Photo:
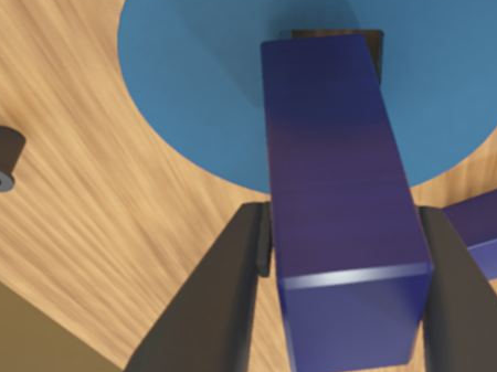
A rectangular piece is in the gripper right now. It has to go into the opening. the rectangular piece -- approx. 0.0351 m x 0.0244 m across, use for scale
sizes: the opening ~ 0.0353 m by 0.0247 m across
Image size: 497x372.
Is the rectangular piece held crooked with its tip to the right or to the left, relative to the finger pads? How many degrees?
Left, 9°

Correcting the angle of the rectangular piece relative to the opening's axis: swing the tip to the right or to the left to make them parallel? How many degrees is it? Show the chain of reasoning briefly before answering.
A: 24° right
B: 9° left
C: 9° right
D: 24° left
Tip at (314, 95)
50 mm back along its center line: (341, 254)
If it were straight, that would be at (302, 272)
The difference has a component of 38.1 px to the right
At about 5.03 px/mm, that's 38.1 / 5.03 = 7.6 mm
Its tail end leans asin(7.6 / 50) = 9° that way, so its tip points to the left
Answer: C

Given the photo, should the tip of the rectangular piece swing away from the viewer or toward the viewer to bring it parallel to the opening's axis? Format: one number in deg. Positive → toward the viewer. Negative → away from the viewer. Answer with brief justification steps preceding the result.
If it were straight, the rectangular piece would be seen about 45° from end-on
It's seen about 38° from end-on
Its tail end leans 45 - 38 = 7° toward the viewer, so its tip points away from the viewer
Answer: 7

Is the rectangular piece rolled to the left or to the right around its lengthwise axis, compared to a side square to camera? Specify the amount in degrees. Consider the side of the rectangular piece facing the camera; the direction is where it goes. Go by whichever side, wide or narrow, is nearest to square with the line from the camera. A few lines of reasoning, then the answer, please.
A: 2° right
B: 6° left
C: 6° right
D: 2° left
Across its tip, its midline runs from (271, 98) to (357, 91)
Square to the camera, that would run from (272, 102) to (357, 87)
So it's rolled about 6° to the right
Answer: C

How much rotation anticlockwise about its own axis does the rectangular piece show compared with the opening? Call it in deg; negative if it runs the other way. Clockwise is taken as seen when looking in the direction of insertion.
-1
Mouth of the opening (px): (333, 85)
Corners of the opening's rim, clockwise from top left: (278, 29), (384, 29), (378, 130), (292, 130)
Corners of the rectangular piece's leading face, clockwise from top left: (264, 42), (358, 34), (356, 138), (277, 145)
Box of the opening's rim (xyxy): [278, 29, 384, 130]
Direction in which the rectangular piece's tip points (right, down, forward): [-0.12, -0.74, 0.66]
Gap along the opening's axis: 3.9 mm
